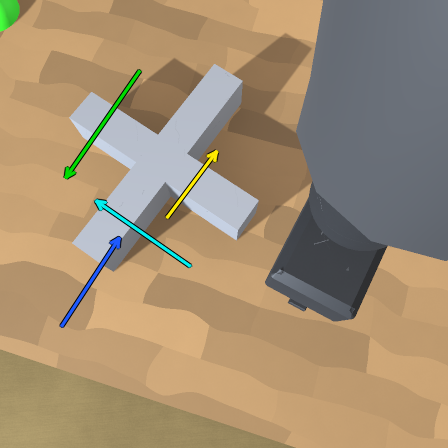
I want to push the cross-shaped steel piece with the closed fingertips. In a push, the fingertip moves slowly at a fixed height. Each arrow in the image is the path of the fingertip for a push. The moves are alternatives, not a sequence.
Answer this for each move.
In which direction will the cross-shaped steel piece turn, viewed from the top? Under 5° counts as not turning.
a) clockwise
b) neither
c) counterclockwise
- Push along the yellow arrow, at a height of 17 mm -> c
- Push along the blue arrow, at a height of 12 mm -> b
